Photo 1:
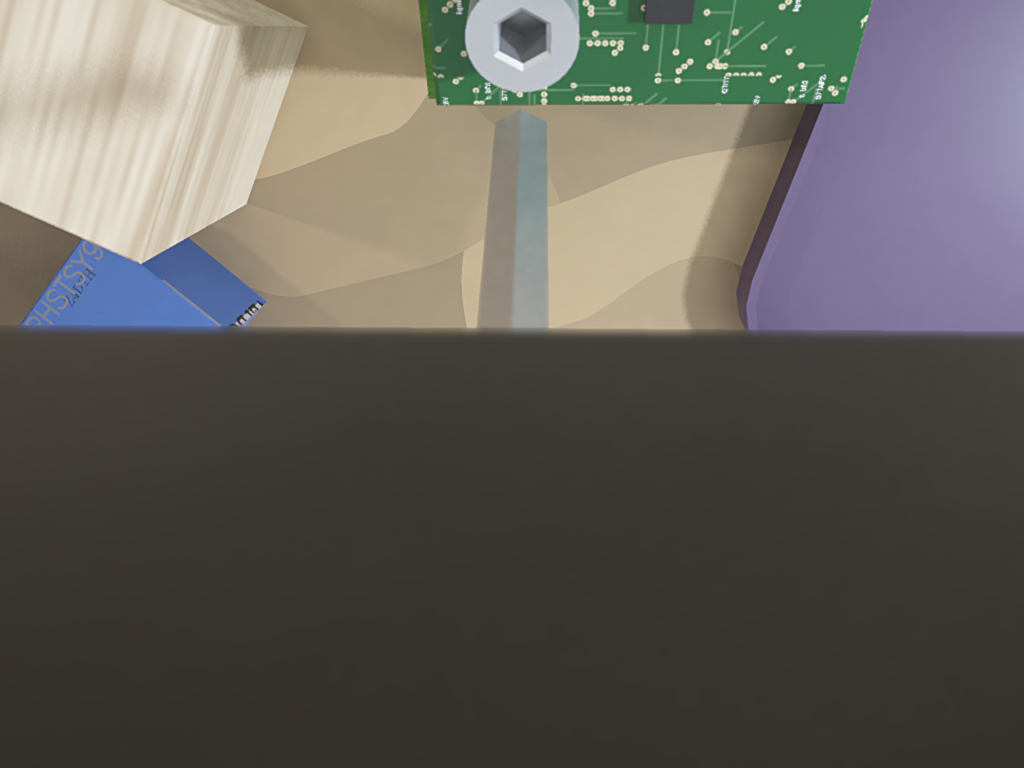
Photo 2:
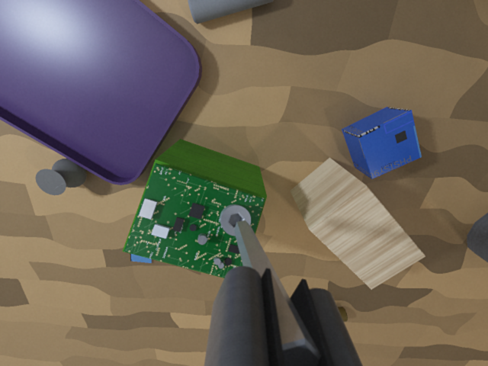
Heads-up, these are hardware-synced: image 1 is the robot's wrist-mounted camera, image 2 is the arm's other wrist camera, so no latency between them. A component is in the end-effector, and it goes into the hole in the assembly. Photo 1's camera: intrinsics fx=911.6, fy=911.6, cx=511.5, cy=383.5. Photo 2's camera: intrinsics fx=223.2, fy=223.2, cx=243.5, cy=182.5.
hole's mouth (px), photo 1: [522, 39]
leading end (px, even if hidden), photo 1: [521, 134]
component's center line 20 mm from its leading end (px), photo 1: [518, 204]
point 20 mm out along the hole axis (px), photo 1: [518, 104]
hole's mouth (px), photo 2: [236, 220]
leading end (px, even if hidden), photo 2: [242, 227]
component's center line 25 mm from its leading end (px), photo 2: [249, 245]
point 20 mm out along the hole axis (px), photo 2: [241, 225]
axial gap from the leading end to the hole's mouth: 28.3 mm
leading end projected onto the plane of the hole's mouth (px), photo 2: [234, 220]
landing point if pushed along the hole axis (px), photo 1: [526, 39]
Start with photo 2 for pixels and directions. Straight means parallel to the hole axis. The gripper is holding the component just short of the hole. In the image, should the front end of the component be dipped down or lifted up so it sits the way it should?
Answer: down
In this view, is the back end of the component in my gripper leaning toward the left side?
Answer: Yes
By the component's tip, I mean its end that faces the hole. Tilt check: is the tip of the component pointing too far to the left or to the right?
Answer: right
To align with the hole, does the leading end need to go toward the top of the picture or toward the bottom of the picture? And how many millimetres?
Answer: 0.1 mm down
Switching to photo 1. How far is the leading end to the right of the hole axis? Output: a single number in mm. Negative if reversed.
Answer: 0.7
